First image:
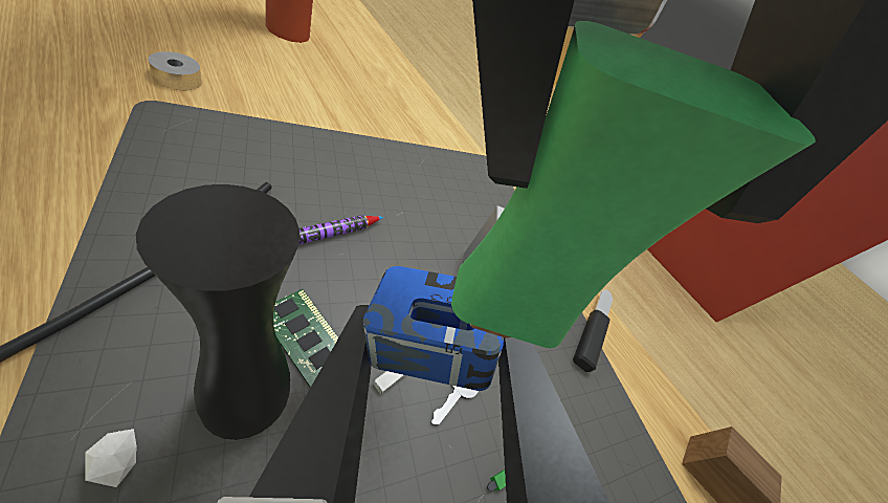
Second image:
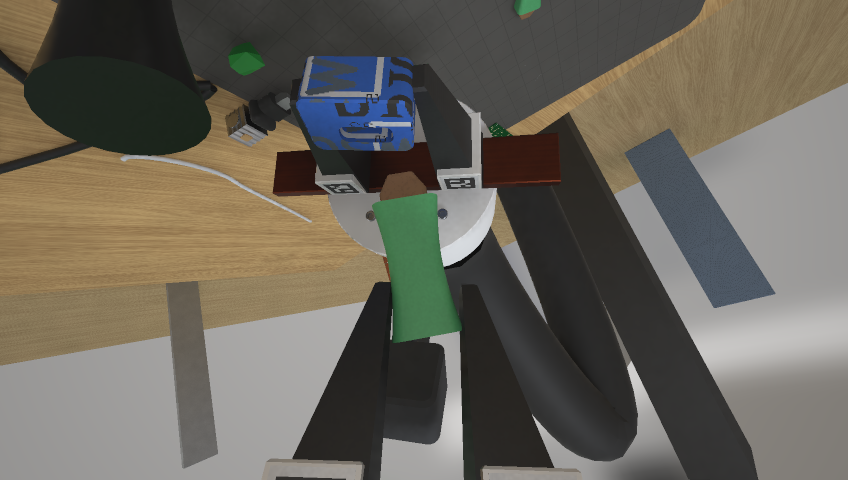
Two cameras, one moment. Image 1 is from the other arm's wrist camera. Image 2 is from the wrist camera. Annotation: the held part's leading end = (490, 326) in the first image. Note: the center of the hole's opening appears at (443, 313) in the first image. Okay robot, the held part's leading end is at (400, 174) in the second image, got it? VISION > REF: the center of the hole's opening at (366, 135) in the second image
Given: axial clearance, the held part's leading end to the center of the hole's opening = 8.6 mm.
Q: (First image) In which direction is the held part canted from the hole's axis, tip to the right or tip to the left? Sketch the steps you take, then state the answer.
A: Tip at (490, 326)
30 mm back along its center line: (571, 221)
If it were straight, that would be at (525, 189)
The difference has a component of 47.3 px to the right
At about 7.96 px/mm, that's 47.3 / 7.96 = 5.9 mm
Its tail end leans asin(5.9 / 30) = 11° that way, so its tip points to the left
Answer: Left
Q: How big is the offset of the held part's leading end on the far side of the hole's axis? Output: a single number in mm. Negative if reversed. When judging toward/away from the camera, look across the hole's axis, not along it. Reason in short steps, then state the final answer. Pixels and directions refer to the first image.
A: The first image: tip at (490, 326), hole at (443, 313)
The second image: tip at (400, 174), hole at (366, 135)
Let g be the gap along the axis, d the offset away from the first image's camera, and s the offset to the right in the first image
s ≈ 9.9 mm
In the first image it looks -1.4 mm out along the axis: 0.62 g + 0.78 d - 0.08 s = -1.4
In the second image it looks 10.0 mm out along the axis: 0.78 g - 0.6 d - 0.14 s = 10.0
Solving: g = 8.7 mm, d = -7.7 mm
Answer: -7.7
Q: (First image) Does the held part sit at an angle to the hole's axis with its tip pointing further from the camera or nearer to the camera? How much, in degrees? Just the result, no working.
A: 9° further
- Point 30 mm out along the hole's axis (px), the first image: (455, 202)
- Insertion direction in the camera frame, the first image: [-0.06, 0.76, 0.65]
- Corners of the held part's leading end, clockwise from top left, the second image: (387, 175), (412, 170), (412, 174), (387, 178)
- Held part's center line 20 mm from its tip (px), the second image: (410, 237)
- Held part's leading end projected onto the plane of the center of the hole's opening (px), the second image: (401, 151)
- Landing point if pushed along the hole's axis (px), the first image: (483, 351)
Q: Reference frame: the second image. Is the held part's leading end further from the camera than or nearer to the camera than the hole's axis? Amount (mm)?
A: 6.0 mm further
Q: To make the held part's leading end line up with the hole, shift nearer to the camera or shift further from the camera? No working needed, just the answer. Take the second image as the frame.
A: Nearer
